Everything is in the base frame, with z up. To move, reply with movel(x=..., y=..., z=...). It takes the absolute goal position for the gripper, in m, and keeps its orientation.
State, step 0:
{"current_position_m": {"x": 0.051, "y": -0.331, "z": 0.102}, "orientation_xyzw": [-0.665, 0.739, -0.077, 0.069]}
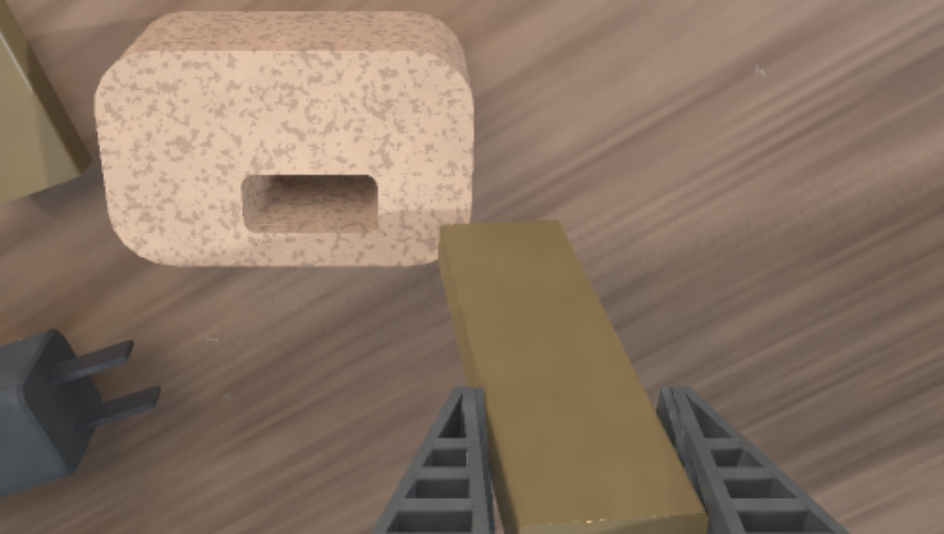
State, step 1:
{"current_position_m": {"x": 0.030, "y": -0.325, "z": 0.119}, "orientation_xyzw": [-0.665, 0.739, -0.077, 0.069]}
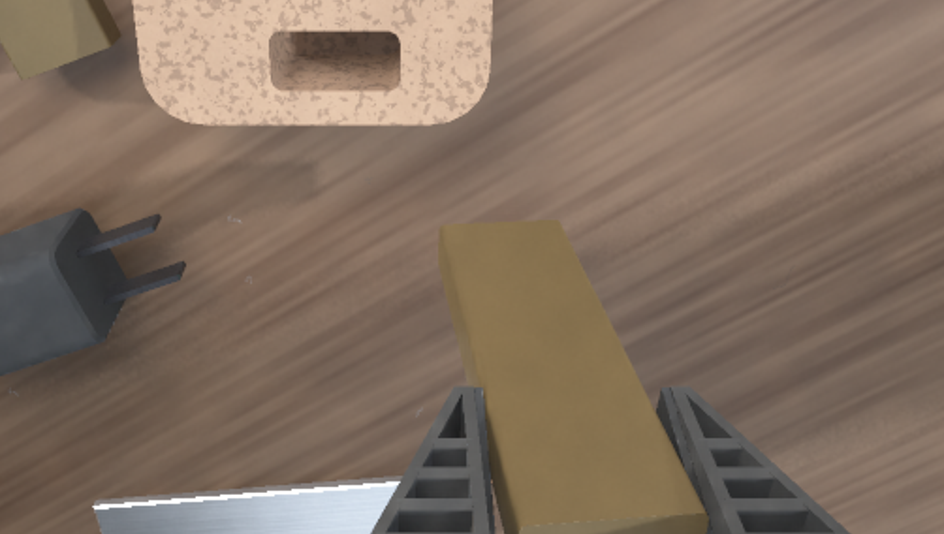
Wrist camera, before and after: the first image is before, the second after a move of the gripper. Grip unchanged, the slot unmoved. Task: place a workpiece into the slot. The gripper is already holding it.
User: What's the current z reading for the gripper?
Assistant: 0.119

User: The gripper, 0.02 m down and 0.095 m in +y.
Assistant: movel(x=0.030, y=-0.230, z=0.099)
